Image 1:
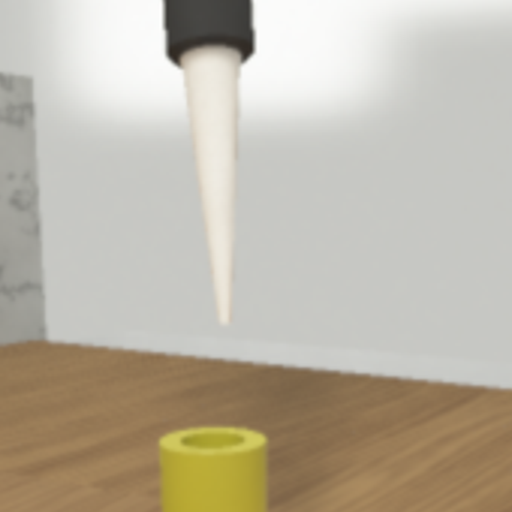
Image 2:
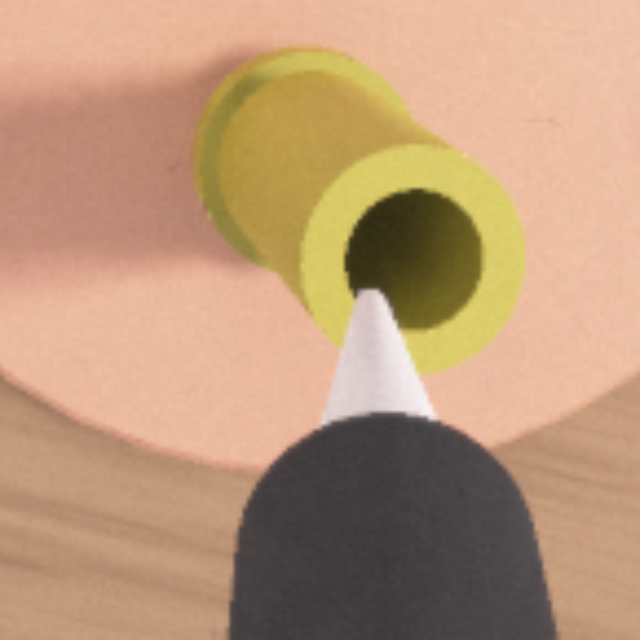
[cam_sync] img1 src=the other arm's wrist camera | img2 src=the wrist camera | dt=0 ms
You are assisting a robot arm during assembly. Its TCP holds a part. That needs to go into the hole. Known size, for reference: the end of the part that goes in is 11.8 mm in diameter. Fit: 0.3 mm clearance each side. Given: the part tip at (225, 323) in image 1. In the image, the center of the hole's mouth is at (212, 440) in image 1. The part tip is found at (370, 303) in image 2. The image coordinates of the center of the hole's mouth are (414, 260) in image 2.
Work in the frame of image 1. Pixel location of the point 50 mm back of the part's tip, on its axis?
(211, 67)
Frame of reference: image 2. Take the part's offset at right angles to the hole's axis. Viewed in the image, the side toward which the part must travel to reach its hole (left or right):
Right
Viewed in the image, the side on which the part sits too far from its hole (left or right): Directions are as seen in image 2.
Left
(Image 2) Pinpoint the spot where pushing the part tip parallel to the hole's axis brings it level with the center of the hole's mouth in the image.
(323, 252)
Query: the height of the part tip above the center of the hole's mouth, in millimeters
21.1 mm
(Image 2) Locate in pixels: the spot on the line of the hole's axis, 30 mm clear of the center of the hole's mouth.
(497, 336)
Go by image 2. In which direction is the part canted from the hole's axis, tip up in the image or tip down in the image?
up
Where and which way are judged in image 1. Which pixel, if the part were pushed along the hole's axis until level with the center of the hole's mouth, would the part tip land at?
(227, 430)
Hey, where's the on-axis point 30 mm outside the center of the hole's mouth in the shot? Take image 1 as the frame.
(208, 280)
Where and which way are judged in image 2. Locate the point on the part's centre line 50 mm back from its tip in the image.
(385, 543)
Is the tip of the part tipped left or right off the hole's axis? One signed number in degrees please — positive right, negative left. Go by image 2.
10
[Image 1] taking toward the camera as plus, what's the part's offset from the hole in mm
-7.6 mm
